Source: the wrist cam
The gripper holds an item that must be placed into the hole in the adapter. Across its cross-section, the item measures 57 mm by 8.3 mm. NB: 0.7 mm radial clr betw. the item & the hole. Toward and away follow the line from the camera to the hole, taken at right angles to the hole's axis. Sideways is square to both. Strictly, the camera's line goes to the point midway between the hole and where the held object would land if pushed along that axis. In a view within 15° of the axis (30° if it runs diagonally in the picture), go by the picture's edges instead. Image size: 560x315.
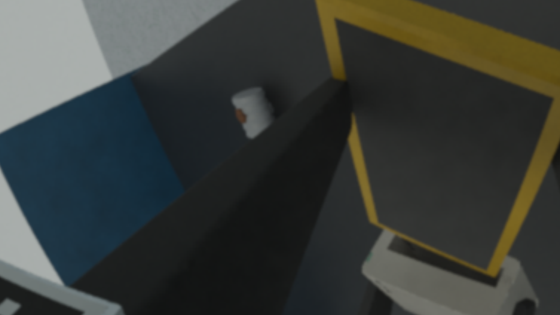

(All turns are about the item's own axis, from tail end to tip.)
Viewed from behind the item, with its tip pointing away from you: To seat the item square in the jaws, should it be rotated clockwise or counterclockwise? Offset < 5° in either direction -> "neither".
counterclockwise

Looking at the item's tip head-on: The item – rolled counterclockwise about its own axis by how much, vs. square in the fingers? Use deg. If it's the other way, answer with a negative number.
22

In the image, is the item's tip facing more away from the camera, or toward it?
away
